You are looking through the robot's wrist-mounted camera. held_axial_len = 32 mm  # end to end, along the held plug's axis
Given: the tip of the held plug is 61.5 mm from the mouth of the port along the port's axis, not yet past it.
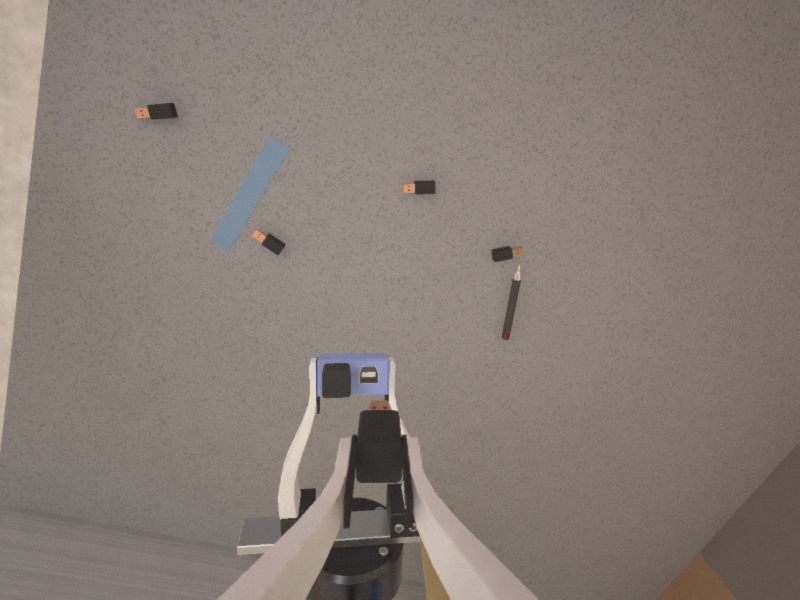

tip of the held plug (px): (379, 410)
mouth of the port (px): (368, 374)
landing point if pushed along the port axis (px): (368, 377)
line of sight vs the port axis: 11°
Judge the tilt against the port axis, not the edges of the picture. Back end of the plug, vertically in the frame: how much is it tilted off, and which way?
10°, down
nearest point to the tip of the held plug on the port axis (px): (379, 407)
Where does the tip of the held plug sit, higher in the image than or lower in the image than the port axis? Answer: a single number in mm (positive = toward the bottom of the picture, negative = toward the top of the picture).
1.1
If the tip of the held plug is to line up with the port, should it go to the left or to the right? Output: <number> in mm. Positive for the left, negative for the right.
0.0
